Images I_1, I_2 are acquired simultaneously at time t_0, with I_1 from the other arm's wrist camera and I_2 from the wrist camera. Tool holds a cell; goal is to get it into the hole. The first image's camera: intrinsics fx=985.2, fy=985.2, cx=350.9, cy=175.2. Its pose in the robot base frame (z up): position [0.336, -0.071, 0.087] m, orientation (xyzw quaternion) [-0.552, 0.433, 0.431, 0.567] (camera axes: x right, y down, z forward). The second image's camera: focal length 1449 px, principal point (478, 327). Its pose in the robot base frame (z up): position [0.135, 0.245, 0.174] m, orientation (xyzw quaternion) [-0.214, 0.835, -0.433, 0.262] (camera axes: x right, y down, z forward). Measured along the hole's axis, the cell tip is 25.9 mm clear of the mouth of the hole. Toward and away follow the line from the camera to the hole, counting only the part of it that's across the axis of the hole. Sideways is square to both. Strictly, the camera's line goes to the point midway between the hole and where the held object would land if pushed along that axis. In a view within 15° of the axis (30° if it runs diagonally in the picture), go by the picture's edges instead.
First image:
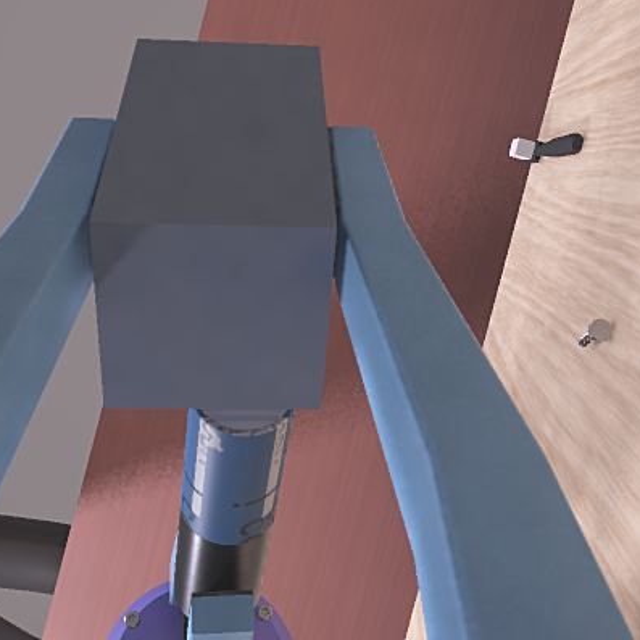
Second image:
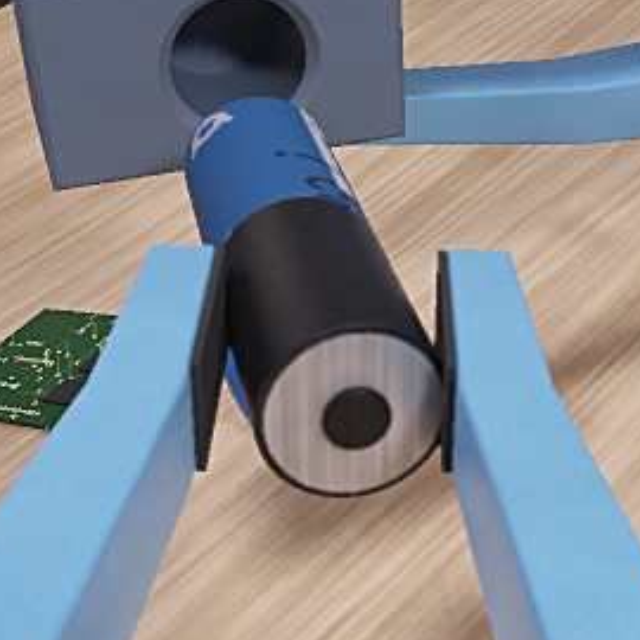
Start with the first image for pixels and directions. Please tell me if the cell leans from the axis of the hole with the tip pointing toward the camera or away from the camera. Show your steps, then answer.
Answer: Tip at (243, 391)
50 mm back along its center line: (224, 537)
If it were straight, that would be at (239, 551)
The difference has a component of 14.0 px away from the camera
At about 3.78 px/mm, that's 14.0 / 3.78 = 3.7 mm
Its rear end leans asin(3.7 / 50) = 4° that way, so its tip points toward the camera
Answer: Toward
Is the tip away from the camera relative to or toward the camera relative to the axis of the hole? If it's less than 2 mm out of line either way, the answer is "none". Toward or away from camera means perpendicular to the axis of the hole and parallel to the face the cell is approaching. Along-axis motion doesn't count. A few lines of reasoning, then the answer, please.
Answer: The first image: tip at (243, 391), hole at (220, 302)
The second image: tip at (257, 165), hole at (241, 66)
Let g be the gap along the axis, d the offset away from the first image's camera, and s the offset to the right in the first image
s ≈ 4.6 mm
In the first image it looks 17.5 mm out along the axis: 0.76 g - 0.65 d + 0.01 s = 17.5
In the second image it looks -5.2 mm across the axis (right is positive): -0.91 d - 0.41 s = -5.2
Solving: g = 26.1 mm, d = 3.6 mm
Answer: Away
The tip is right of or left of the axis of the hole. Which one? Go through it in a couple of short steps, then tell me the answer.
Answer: Tip at (243, 391), hole at (220, 302)
Gap along the axis ≈ 25.9 mm
Pushed straight in, it lands at (246, 289)
Its miss has a component of 25.7 px right
Scale that way ≈ 5.54 px/mm
Offset = 25.7 / 5.54 = 4.6 mm
Answer: Right
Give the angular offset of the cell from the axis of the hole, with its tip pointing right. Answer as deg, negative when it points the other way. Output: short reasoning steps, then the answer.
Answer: Tip at (243, 391)
50 mm back along its center line: (224, 537)
If it were straight, that would be at (239, 551)
The difference has a component of 15.5 px left
At about 4.45 px/mm, that's 15.5 / 4.45 = 3.5 mm
Its rear end leans asin(3.5 / 50) = 4° that way, so its tip points right
Answer: 4
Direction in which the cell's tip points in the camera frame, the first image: [0.15, -0.79, -0.59]
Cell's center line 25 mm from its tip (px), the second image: (285, 236)
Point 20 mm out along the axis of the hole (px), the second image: (270, 116)
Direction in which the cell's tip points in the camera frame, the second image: [-0.27, -0.46, 0.84]
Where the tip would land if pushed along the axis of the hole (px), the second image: (221, 96)
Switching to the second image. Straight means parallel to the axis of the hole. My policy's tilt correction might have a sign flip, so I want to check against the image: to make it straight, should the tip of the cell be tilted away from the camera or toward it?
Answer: The tip should be tilted toward the camera.
